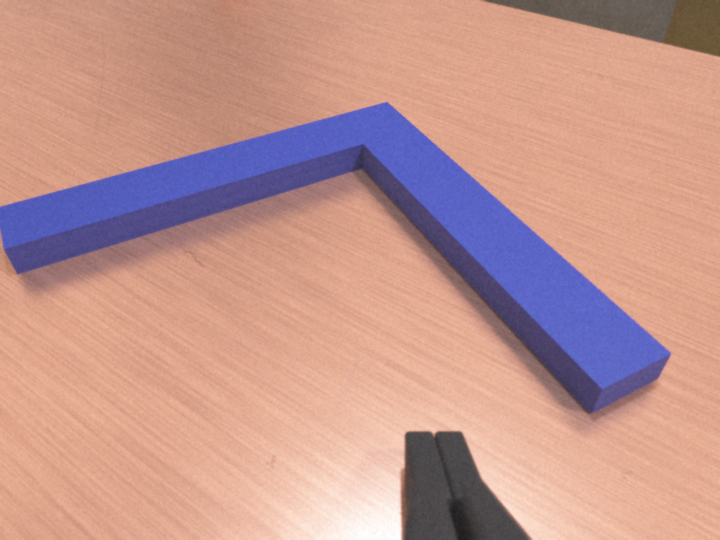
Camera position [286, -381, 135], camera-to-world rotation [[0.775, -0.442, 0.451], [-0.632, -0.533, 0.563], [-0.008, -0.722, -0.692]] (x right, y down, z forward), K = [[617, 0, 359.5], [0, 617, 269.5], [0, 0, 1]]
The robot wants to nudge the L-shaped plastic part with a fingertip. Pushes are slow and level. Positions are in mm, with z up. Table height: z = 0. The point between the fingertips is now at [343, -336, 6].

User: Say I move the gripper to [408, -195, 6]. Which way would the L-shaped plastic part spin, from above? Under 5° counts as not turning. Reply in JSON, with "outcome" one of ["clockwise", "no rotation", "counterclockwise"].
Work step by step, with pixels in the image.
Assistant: The push goes from [433, 461] to [305, 121].
In the image, it goes mostly up.
The center of mass is at [336, 204].
The push's line passes through the center of mass.
Pushing up, through the center of mass, slides it with almost no turn.
Answer: {"outcome": "no rotation"}
